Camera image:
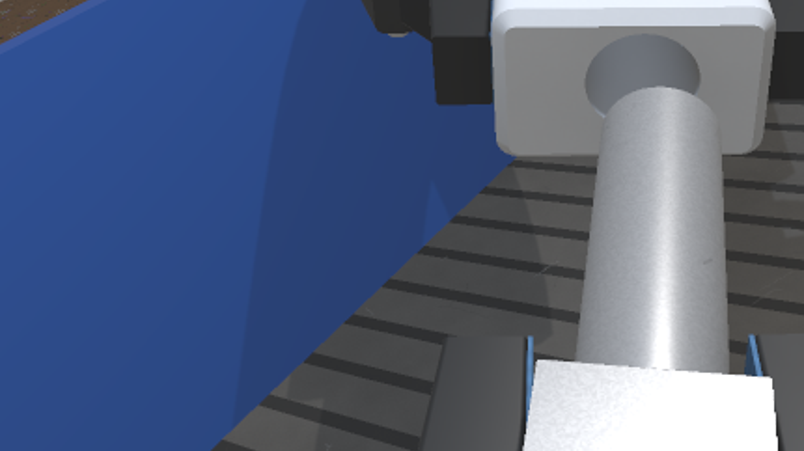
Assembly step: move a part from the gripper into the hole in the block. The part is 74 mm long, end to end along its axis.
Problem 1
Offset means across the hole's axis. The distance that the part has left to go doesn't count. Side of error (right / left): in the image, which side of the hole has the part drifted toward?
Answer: Right

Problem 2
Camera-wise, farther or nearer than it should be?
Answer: Farther

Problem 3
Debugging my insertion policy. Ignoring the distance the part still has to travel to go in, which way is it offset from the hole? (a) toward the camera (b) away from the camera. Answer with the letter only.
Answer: b

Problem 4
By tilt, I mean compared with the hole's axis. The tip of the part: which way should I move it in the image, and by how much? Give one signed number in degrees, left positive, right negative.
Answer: 6°

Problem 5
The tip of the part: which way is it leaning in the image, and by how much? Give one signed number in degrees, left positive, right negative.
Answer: -6°

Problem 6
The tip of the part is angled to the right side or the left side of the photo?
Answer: It is angled to the right side.
